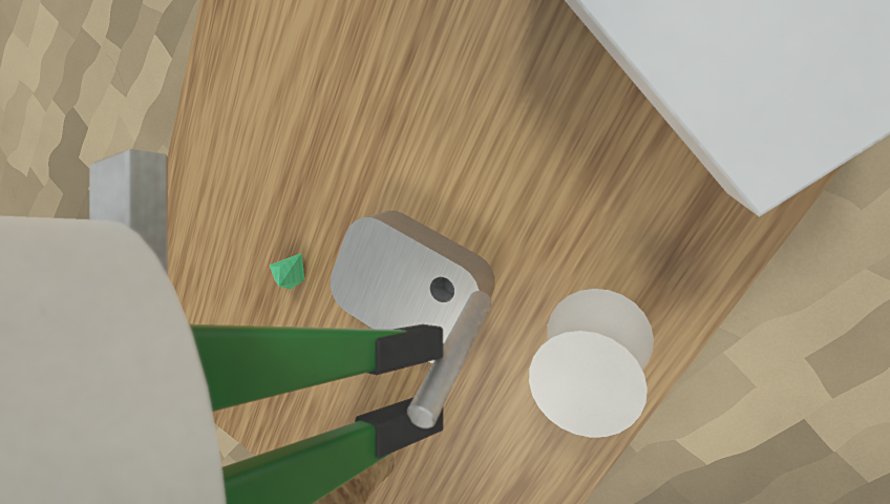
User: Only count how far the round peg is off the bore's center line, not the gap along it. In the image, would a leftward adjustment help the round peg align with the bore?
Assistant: Yes
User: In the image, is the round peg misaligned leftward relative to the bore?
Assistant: No
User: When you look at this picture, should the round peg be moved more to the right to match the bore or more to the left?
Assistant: left
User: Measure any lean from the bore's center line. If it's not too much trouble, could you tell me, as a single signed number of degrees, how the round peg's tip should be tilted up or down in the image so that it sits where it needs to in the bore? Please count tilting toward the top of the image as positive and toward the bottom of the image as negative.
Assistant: -19°
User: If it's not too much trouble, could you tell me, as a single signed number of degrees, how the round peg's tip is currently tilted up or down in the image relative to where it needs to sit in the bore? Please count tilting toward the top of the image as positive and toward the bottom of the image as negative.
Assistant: +19°
